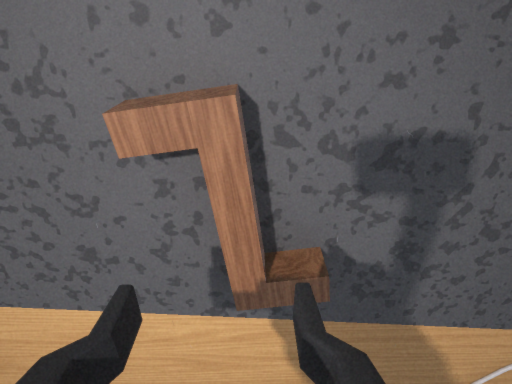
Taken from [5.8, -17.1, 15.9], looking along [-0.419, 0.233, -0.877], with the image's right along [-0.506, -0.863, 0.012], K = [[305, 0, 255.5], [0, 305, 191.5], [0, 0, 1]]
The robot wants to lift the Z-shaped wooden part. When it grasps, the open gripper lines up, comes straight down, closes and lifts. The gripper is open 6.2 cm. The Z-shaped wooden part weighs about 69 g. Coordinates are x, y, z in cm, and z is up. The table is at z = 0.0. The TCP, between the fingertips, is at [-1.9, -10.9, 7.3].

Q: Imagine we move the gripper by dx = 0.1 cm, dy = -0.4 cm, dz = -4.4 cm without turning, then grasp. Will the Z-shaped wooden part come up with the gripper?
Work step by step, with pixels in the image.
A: Open fingertips: [170, 232] and [290, 231]
Their height above the table: 2.9 cm
Way in: clear.
Between the pads: nothing. They close 0.2 cm short of it.
Answer: No

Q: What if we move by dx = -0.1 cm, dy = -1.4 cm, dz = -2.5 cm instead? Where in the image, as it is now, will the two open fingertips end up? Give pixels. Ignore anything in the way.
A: [180, 250] and [314, 248]

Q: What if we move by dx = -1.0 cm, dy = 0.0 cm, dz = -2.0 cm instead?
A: [166, 282] and [298, 280]

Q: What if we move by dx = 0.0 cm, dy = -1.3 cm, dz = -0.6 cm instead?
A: [166, 281] and [319, 279]

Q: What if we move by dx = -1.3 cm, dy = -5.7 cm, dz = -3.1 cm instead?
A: [275, 221] and [409, 220]

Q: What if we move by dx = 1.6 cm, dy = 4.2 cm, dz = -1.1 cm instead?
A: [48, 295] and [189, 293]

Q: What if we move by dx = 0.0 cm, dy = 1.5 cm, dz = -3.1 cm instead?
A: [136, 264] and [260, 263]

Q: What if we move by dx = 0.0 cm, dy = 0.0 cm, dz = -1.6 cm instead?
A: [150, 275] and [289, 273]
